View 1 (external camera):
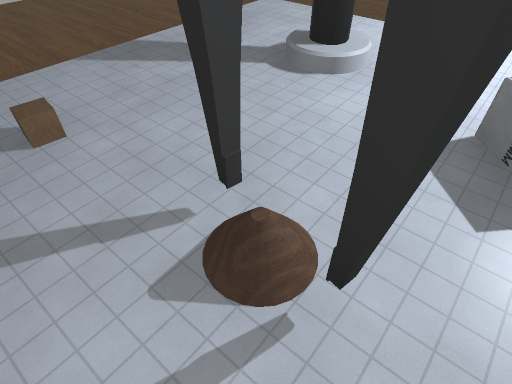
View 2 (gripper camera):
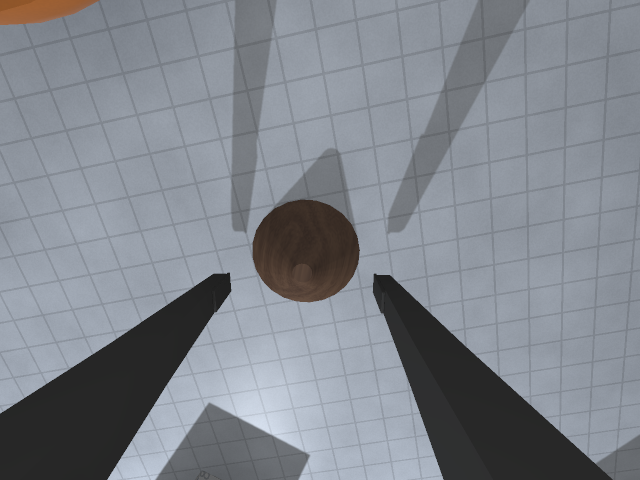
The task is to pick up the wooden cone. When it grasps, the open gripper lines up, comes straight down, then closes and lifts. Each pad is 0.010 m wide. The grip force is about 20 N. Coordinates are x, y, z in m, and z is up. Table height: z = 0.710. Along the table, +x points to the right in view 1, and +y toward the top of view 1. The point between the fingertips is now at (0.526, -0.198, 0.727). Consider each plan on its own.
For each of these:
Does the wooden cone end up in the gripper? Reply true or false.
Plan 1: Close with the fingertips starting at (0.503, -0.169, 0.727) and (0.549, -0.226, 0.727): false
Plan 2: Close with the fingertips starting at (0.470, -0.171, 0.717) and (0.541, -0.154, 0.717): false
